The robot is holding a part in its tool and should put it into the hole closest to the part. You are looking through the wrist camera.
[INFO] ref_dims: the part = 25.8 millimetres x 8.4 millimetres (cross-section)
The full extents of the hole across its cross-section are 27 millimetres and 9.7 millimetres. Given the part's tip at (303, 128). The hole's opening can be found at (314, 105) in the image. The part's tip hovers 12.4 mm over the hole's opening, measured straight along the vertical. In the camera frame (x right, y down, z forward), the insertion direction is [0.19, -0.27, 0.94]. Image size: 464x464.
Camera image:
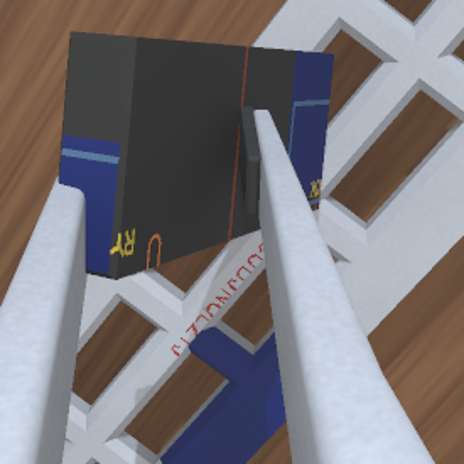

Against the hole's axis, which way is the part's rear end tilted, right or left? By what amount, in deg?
left, 19°
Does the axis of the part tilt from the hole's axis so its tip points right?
yes
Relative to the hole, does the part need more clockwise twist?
Yes.
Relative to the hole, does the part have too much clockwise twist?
No.
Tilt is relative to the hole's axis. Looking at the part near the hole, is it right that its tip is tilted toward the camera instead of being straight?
No
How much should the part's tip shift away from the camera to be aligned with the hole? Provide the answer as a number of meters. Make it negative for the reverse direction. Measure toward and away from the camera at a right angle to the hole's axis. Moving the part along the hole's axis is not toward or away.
-0.0007
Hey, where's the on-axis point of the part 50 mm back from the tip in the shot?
(162, 145)
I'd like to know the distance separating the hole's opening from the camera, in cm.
17.5 cm
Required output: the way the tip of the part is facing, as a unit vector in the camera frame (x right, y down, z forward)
[0.46, -0.02, 0.89]
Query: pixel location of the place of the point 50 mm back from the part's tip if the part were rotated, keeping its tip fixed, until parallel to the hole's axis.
(276, 254)
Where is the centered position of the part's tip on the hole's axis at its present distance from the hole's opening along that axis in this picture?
(310, 126)
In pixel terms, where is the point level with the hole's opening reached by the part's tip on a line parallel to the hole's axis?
(308, 108)
